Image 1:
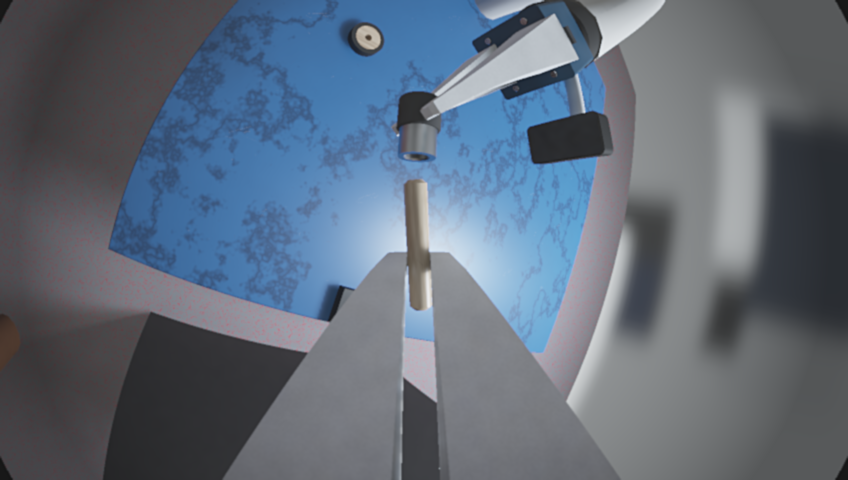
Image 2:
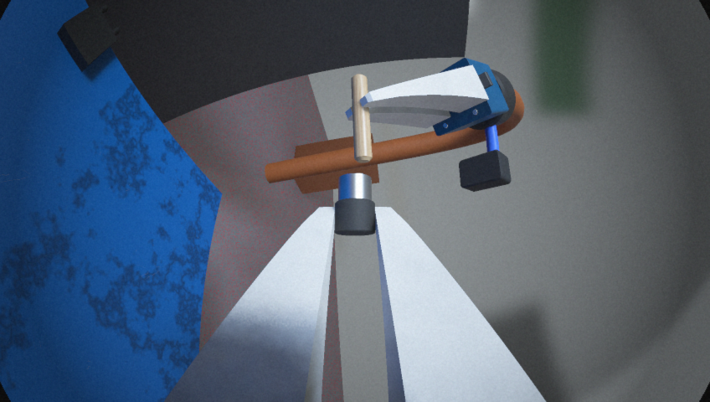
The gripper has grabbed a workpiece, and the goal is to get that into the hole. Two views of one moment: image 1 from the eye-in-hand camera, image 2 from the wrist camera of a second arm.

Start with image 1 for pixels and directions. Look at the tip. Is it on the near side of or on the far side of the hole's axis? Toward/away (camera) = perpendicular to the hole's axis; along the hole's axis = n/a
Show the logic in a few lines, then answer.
Image 1: tip at (414,179), hole at (416,157)
Image 2: tip at (363,161), hole at (354,179)
Let g be the gap along the axis, d the offset away from image 1's camera, and s the offset to the right in image 1
s ≈ -0.2 mm
In image 1 it looks 9.5 mm out along the axis: 0.96 g + 0.27 d = 9.5
In image 2 it looks 4.7 mm across the axis (right is positive): -0.86 d + 0.52 s = 4.7
Solving: g = 11.5 mm, d = -5.6 mm
Answer: near side
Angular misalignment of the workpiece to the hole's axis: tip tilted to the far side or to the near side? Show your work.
Tip at (414,179)
50 mm back along its center line: (420,295)
If it were straight, that would be at (408,299)
The difference has a component of 2.5 px to the far side
At about 0.46 px/mm, that's 2.5 / 0.46 = 5.4 mm
Its rear end leans asin(5.4 / 50) = 6° that way, so its tip points to the near side
Answer: near side
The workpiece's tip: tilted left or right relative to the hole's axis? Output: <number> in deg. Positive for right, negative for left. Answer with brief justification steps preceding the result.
Tip at (414,179)
50 mm back along its center line: (420,295)
If it were straight, that would be at (408,299)
The difference has a component of 11.6 px right
At about 2.33 px/mm, that's 11.6 / 2.33 = 5.0 mm
Its rear end leans asin(5.0 / 50) = 6° that way, so its tip points left
Answer: -6
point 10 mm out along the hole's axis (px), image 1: (415,179)
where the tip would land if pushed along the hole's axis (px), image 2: (363,181)
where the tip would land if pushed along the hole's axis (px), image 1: (416,153)
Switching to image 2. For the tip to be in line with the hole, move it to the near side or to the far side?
near side
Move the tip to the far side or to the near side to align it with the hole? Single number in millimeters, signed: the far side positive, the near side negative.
-3.1
